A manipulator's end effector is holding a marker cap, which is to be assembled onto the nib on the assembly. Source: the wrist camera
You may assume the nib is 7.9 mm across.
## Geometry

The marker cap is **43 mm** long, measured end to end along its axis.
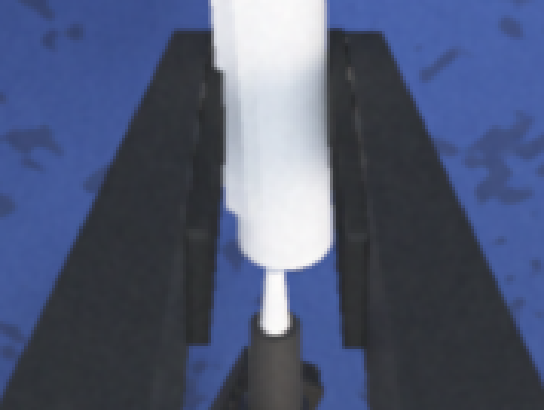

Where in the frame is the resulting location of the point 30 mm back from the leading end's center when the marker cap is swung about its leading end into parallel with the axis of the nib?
(287, 18)
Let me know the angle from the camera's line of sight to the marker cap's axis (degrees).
49 degrees
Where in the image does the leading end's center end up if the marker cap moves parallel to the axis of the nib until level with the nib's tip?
(284, 315)
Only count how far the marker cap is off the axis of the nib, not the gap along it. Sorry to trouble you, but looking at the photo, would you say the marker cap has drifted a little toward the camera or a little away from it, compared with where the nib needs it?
toward
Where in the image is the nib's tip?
(275, 269)
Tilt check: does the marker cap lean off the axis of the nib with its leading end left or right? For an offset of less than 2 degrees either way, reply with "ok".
Right
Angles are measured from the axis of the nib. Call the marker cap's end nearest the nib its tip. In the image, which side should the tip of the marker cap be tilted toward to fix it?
Left
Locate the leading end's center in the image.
(285, 238)
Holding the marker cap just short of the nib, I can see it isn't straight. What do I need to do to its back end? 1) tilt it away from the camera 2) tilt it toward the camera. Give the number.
1
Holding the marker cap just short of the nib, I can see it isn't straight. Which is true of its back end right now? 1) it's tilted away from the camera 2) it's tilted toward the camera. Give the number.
2
